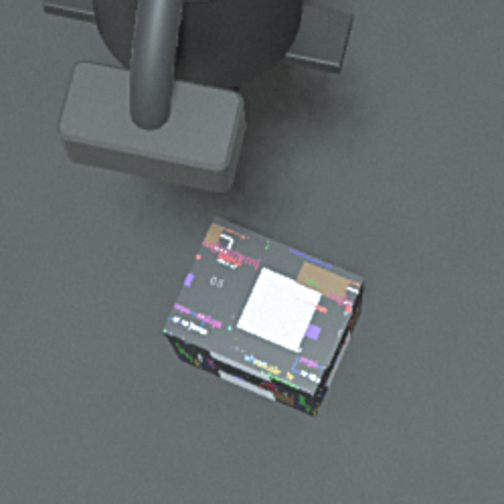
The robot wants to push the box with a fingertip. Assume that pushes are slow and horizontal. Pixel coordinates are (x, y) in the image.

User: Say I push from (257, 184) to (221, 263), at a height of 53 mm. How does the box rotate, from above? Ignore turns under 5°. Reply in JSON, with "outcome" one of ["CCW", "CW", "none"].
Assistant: {"outcome": "CCW"}
